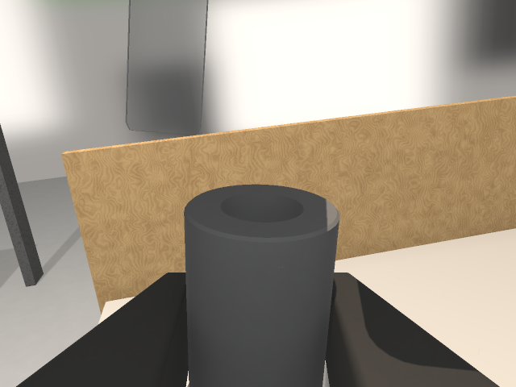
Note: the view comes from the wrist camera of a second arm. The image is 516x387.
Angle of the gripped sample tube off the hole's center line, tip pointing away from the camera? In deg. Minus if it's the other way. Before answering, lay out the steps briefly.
If it were straight, the gripped sample tube would be seen about 80° from end-on
It's seen about 90° from end-on
Its back end leans 90 - 80 = 10° away from the camera, so its tip points towards the camera
Answer: -10

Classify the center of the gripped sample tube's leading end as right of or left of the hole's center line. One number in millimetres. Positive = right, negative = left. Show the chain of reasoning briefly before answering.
Tip at (163, 132), hole at (262, 206)
Gap along the axis ≈ 9.6 mm
Pushed straight in, it lands at (166, 199)
Its miss has a component of 95.1 px left
Scale that way ≈ 7.08 px/mm
Offset = 95.1 / 7.08 = 13.4 mm
Answer: -13.4

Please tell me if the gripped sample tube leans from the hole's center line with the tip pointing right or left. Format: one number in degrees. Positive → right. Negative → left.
-4

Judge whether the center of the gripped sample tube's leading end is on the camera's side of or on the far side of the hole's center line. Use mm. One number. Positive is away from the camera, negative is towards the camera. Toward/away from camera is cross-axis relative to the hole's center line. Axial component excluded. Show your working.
Tip at (163, 132), hole at (262, 206)
Gap along the axis ≈ 9.6 mm
Pushed straight in, it lands at (166, 199)
Its miss has a component of 7.8 px away from the camera
Scale that way ≈ 2.4 px/mm
Offset = 7.8 / 2.4 = 3.2 mm
Answer: 3.2
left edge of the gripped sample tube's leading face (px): (129, 130)
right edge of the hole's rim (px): (302, 205)
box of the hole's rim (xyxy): [220, 193, 303, 222]
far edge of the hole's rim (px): (257, 193)
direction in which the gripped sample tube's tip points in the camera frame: [-0.07, 0.99, 0.13]
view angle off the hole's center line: 70°
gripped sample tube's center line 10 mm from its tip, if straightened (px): (160, 55)
